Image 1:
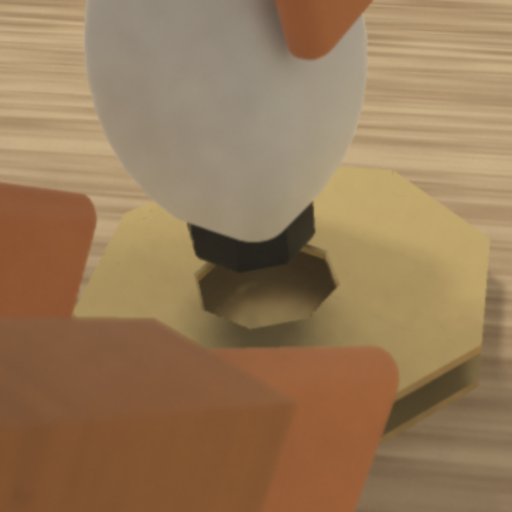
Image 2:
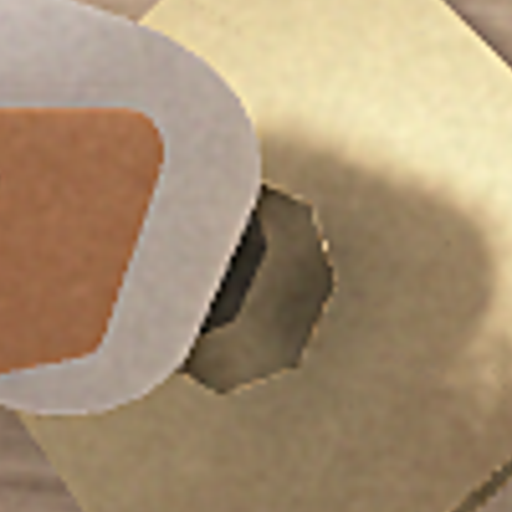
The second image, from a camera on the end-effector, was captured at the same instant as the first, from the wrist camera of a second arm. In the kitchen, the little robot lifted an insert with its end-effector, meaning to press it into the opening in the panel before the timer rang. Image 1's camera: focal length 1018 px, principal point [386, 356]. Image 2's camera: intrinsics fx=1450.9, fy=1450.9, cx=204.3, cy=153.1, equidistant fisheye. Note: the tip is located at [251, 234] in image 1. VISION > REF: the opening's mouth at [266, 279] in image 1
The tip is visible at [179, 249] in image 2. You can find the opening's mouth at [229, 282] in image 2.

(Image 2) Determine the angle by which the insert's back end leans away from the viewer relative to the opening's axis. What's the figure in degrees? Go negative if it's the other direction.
0.0

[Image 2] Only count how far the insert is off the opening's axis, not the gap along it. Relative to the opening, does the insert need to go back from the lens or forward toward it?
Forward toward the lens, 3.3 mm.

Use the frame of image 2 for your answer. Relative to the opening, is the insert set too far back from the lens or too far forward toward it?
Too far back from the lens, 3.3 mm.
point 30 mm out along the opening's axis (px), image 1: [251, 147]
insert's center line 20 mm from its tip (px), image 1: [240, 144]
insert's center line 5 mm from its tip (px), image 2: [159, 241]
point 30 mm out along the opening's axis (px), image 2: [105, 238]
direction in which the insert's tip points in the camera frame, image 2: [0.46, 0.24, 0.86]
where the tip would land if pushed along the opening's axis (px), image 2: [212, 261]
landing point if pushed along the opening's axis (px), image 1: [255, 270]

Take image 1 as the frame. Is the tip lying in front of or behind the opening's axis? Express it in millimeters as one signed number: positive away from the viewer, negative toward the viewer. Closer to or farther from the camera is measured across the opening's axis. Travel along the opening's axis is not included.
3.3

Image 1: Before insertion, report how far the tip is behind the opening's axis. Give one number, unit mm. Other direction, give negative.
3.3
